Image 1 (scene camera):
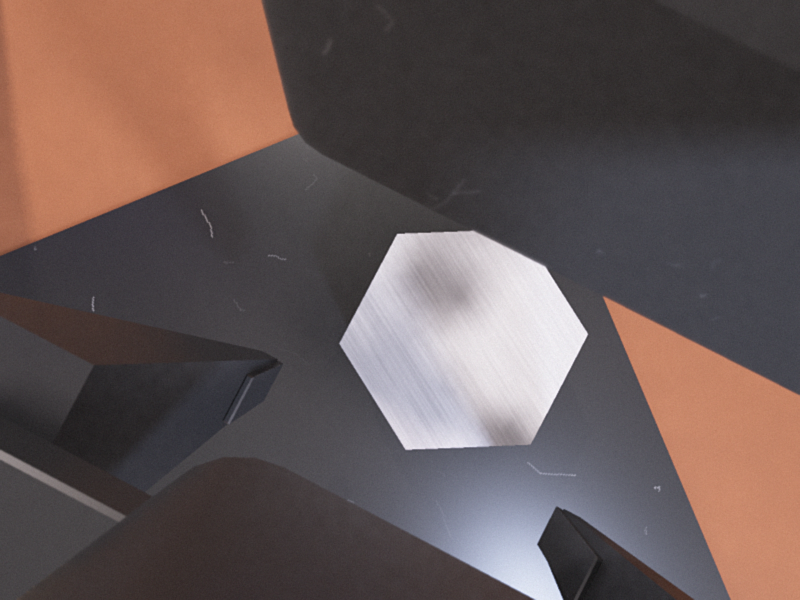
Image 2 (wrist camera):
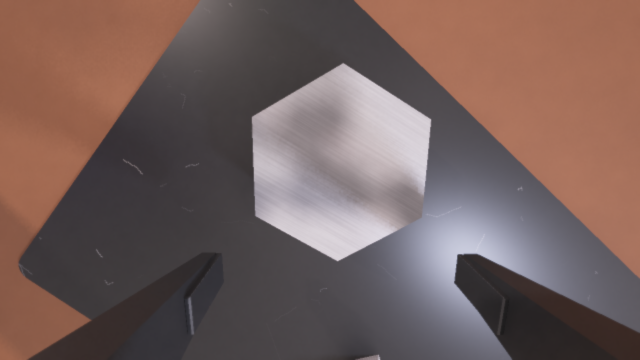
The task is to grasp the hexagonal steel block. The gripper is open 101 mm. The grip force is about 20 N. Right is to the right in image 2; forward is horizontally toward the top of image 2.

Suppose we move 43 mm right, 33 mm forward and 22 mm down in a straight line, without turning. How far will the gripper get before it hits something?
About 28 mm
